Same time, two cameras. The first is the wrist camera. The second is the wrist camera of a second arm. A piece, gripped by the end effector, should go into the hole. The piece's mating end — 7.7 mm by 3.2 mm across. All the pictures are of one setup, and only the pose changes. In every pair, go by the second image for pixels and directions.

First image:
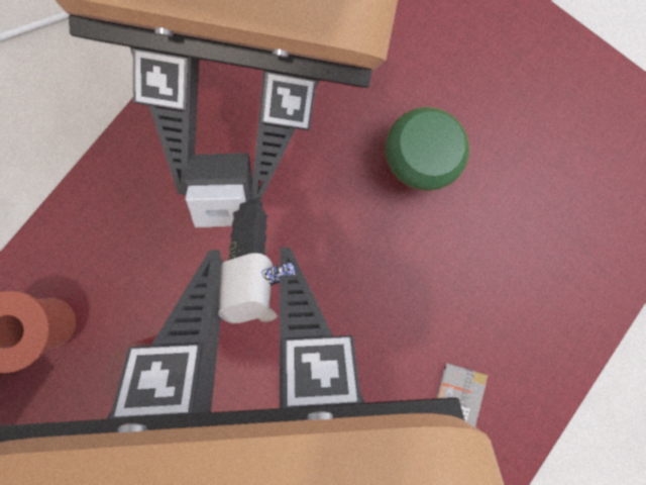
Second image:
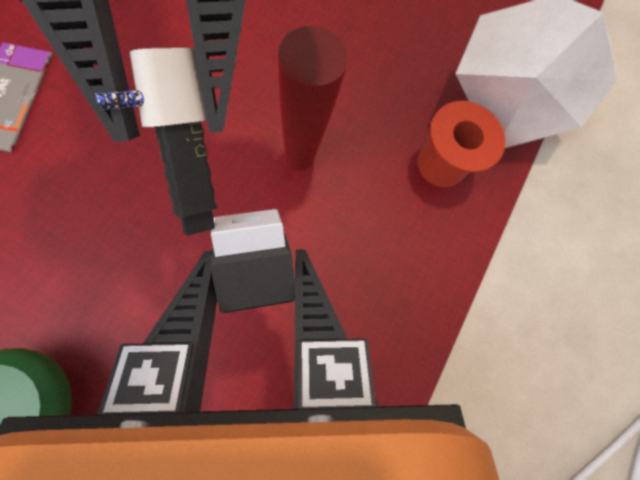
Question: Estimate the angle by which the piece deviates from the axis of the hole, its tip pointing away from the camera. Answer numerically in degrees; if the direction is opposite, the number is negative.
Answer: 0.0
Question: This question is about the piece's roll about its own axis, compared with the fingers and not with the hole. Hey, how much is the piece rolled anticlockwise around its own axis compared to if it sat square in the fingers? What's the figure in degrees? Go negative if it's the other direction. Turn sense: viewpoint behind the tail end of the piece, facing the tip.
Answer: 22.3
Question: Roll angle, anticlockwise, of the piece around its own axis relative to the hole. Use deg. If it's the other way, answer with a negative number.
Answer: 22.3
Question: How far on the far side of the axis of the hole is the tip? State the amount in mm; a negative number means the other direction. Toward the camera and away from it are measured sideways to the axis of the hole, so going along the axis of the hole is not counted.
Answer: -4
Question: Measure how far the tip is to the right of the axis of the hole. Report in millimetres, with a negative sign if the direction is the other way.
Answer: -13
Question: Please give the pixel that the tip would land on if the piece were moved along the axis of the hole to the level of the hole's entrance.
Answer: x=199, y=231
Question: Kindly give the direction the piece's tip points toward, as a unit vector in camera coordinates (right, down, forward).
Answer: [0.08, 0.93, 0.37]

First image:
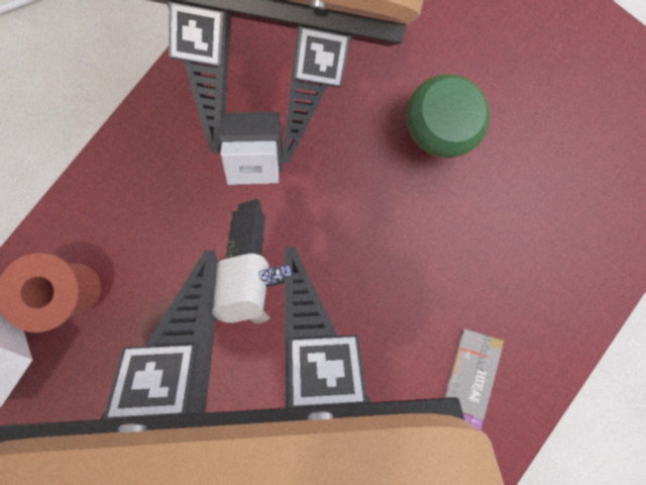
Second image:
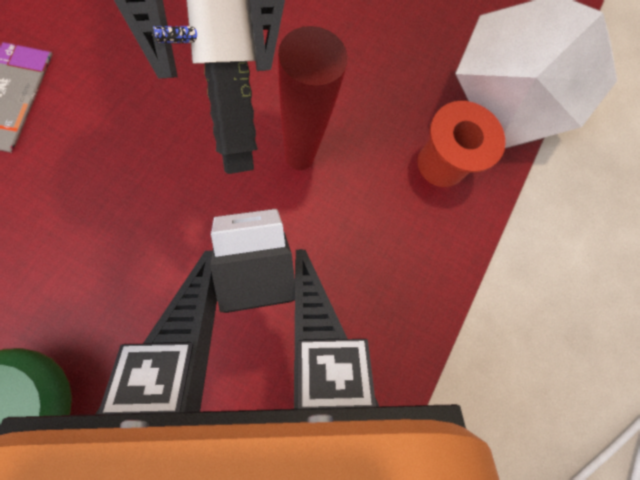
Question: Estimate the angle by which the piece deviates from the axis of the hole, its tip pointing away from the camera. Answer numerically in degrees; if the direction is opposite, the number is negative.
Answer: 2.8
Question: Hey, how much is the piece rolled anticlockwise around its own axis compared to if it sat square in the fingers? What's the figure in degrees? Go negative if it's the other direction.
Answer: 17.9
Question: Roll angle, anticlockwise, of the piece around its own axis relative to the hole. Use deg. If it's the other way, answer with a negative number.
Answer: 17.9
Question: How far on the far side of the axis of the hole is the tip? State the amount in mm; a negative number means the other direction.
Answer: 4
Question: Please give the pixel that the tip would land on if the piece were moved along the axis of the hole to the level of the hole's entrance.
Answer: x=246, y=215
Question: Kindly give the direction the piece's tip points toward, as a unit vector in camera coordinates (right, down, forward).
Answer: [0.04, 0.91, 0.41]

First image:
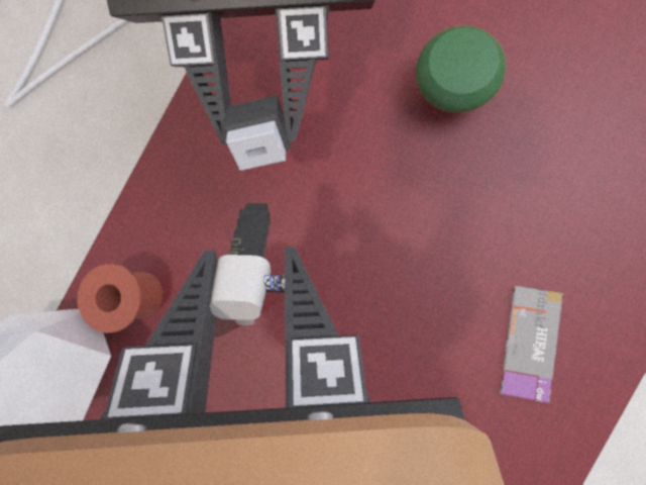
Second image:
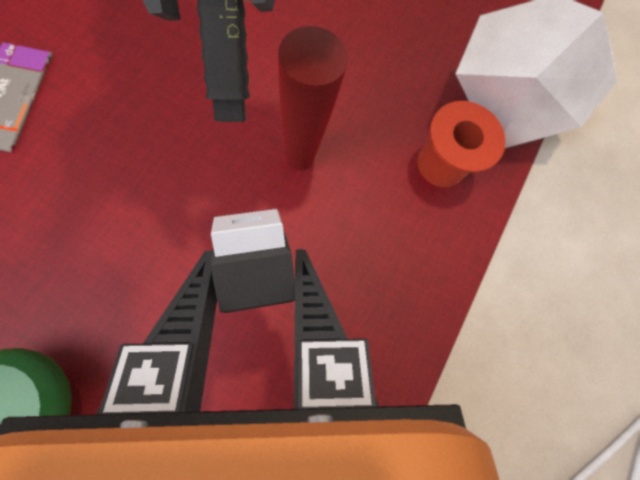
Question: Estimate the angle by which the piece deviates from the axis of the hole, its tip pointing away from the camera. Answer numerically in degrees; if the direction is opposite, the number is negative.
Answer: 4.9
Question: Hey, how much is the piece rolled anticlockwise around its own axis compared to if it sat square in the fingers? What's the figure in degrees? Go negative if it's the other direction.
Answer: -0.2
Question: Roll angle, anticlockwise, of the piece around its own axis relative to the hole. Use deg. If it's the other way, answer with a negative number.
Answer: -13.4
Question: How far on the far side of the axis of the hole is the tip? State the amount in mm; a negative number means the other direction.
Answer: 3
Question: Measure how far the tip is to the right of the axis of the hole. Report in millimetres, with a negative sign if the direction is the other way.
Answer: 0
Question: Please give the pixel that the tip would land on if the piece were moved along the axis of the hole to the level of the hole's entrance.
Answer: x=245, y=216
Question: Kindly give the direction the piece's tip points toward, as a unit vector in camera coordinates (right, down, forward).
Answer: [-0.02, 0.90, 0.43]

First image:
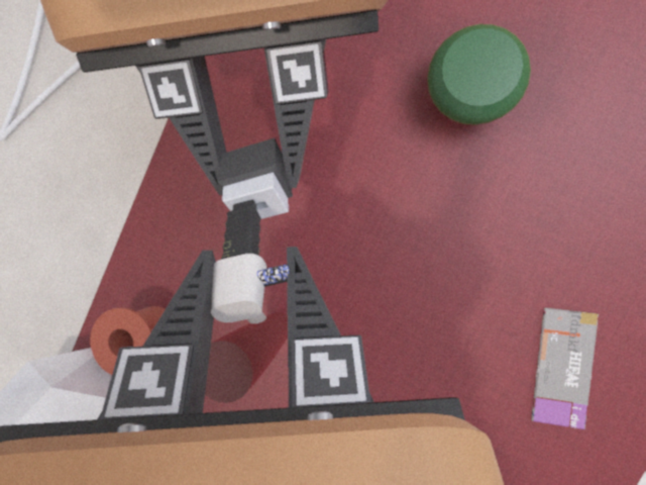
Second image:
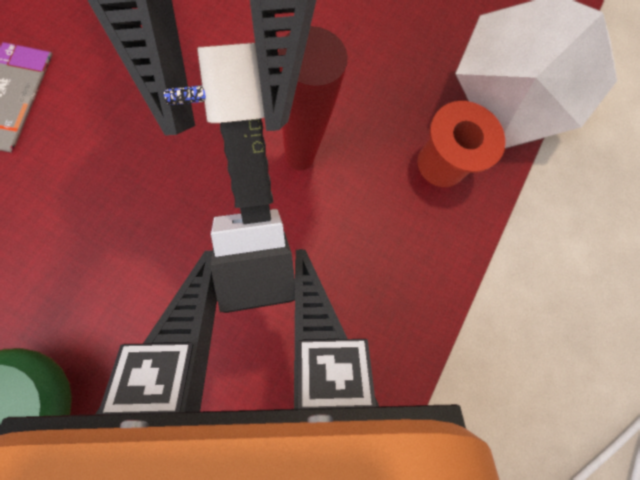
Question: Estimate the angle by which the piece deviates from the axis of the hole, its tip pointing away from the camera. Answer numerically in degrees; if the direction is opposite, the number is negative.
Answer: 5.8
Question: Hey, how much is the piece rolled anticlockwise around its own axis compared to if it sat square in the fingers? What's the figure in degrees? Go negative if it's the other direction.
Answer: 15.4
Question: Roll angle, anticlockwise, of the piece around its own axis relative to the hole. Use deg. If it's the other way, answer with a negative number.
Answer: -2.6
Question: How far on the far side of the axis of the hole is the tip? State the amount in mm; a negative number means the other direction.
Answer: -3
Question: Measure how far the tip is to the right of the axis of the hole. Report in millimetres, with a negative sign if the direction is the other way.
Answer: 3
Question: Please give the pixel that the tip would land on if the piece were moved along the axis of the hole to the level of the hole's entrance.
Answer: x=257, y=221
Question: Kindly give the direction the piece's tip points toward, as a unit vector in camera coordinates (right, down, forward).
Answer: [0.07, 0.89, 0.46]

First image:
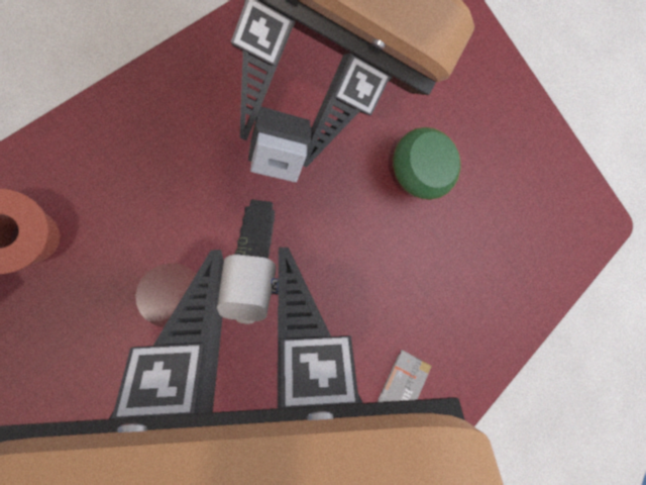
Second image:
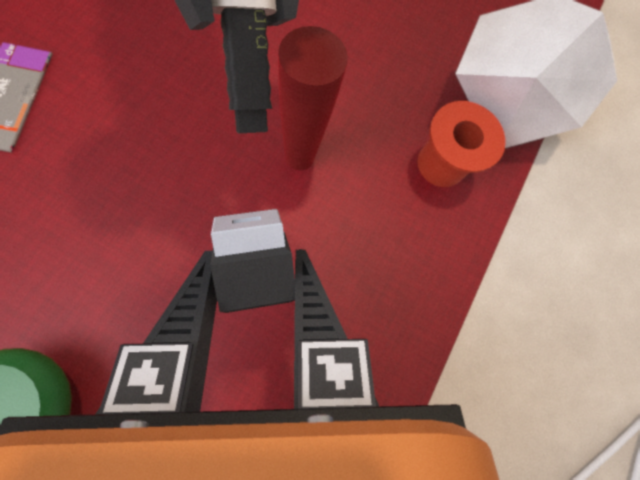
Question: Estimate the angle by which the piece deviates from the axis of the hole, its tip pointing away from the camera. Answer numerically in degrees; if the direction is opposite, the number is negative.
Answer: -0.7
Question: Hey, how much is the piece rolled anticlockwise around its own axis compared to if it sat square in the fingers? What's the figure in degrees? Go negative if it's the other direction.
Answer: -7.4
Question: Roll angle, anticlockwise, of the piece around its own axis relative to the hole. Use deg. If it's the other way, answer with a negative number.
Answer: 10.4
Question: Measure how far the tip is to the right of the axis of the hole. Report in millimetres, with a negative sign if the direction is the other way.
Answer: 5
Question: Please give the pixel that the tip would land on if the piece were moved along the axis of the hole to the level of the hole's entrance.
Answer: x=263, y=217
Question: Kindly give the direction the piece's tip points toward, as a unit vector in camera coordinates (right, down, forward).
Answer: [0.02, 0.94, 0.35]

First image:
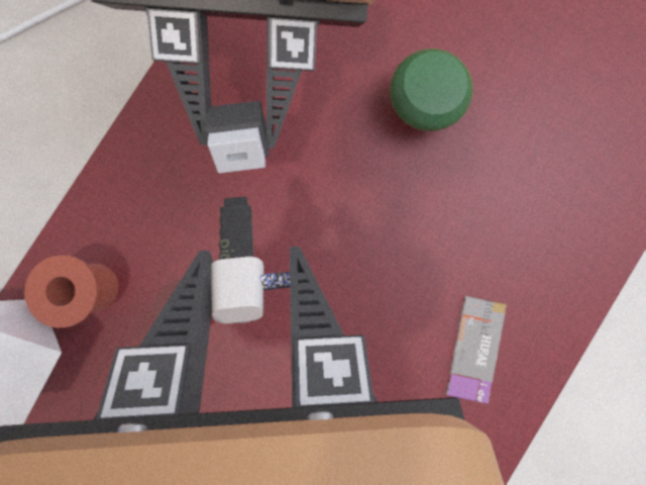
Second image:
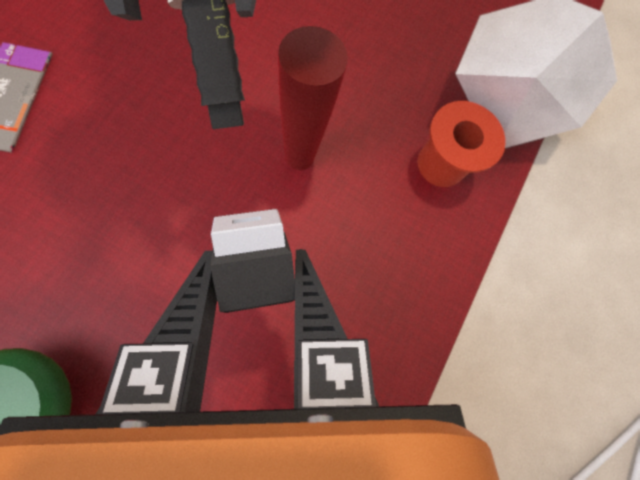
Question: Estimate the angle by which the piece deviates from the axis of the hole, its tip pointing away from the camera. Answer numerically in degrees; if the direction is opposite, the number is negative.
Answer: -2.3
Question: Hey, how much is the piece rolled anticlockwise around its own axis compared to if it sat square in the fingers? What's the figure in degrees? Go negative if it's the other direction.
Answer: -0.1
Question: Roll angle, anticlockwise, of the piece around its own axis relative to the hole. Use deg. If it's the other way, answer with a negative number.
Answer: -5.5
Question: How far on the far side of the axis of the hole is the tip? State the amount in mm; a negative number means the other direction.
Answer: -2
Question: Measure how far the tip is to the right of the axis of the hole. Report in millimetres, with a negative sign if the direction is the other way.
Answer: -1
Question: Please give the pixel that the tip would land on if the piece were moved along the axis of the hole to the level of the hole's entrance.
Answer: x=243, y=222
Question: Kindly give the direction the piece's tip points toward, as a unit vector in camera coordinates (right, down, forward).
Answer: [0.12, 0.93, 0.34]
